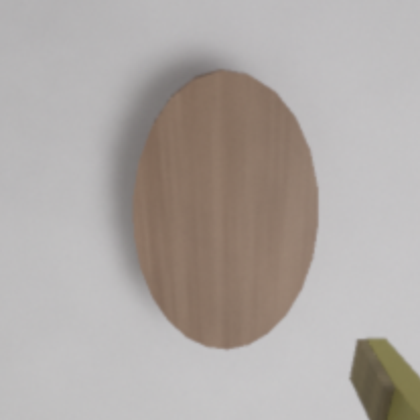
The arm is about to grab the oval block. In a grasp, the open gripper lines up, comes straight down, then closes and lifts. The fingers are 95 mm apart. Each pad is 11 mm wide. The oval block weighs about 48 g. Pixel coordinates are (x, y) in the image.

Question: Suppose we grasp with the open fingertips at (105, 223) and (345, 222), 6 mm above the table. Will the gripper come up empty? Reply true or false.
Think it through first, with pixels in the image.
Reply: Way in: clear.
The fingers overlap it by 7 mm from their tips.
Width at the pads: 70 mm
Once gripped, the pads press on it head-on.
Weight: about 48 g
Center of mass: (224, 224), 2 mm horizontally from the middle of where it's gripped
The pads can hold that.
Answer: false
